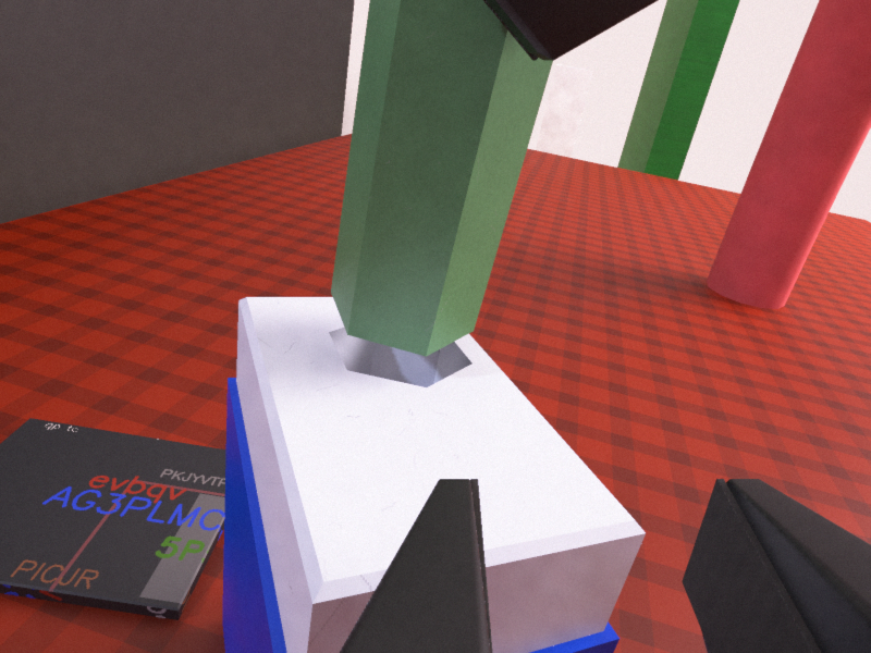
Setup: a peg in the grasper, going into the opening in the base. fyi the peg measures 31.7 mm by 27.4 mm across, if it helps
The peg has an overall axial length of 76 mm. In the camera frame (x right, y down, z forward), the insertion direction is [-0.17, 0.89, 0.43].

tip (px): [401, 311]
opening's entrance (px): [400, 347]
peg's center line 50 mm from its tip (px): [454, 64]
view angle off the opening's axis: 62°
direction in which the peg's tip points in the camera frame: [-0.21, 0.82, 0.53]
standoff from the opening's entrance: 8.5 mm
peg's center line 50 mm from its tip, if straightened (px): [442, 58]
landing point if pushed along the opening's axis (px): [396, 346]
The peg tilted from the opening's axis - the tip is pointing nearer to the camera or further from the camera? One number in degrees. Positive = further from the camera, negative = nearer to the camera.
7
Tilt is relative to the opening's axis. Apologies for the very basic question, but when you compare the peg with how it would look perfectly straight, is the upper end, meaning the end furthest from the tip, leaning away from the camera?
No
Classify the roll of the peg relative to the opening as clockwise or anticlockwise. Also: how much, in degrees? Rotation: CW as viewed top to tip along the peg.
0°
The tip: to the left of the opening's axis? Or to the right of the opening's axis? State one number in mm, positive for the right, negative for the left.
-0.9
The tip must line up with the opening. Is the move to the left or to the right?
right
